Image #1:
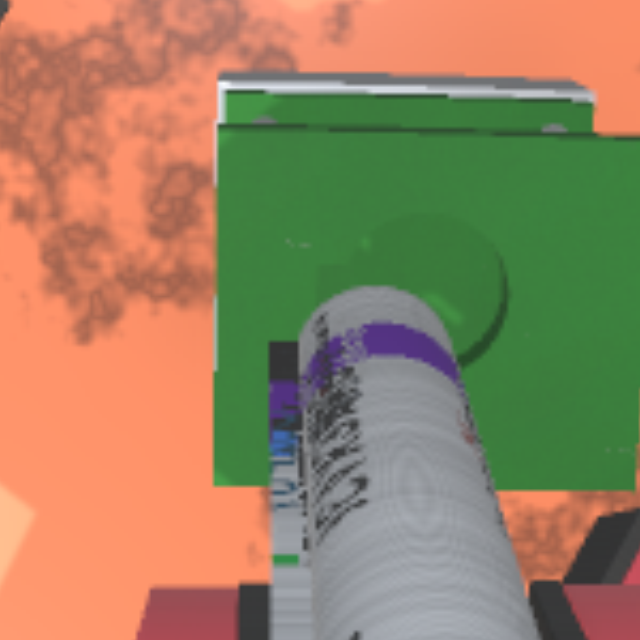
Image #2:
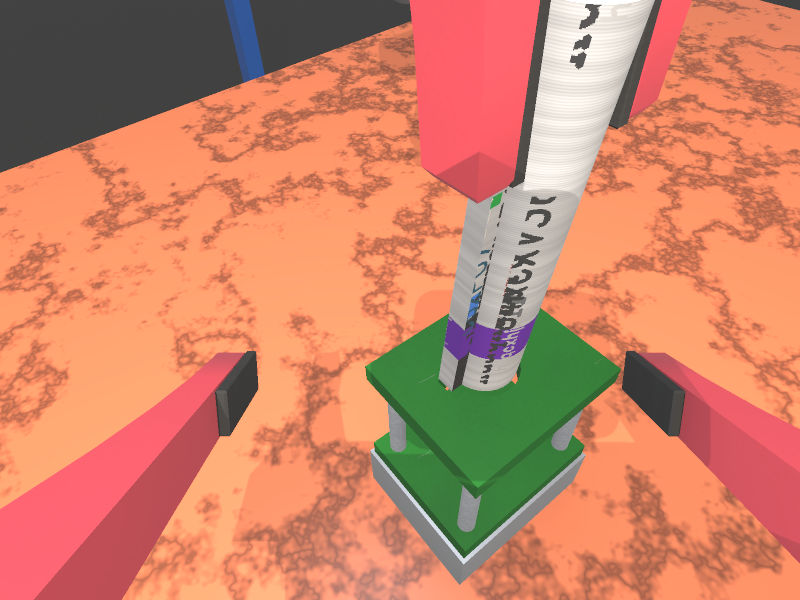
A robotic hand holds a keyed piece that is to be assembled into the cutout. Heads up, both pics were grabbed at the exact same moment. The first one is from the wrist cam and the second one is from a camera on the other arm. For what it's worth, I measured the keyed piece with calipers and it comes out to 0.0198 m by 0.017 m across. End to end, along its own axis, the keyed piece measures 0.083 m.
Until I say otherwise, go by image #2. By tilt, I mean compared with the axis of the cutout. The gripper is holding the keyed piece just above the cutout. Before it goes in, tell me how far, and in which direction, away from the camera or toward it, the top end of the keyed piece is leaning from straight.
3 degrees, toward the camera
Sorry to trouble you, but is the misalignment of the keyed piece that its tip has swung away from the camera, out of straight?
Yes
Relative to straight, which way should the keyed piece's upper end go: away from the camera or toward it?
Its upper end should go away from the camera.
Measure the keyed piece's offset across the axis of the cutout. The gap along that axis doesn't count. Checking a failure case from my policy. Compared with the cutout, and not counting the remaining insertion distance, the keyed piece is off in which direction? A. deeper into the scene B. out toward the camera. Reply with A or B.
B
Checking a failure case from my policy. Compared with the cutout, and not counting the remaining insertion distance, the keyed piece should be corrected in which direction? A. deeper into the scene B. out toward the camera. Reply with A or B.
A
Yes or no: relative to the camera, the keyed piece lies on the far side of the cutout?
No
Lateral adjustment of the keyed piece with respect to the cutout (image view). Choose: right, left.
Right
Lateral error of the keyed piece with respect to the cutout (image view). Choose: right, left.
Left
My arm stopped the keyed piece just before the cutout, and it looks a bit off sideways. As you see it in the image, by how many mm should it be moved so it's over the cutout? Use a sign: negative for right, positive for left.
-1 mm
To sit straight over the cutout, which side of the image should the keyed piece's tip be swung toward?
Right
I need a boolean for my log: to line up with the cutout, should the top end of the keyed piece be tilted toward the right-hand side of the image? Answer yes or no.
no
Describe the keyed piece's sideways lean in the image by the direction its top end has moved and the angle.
Right, 4°
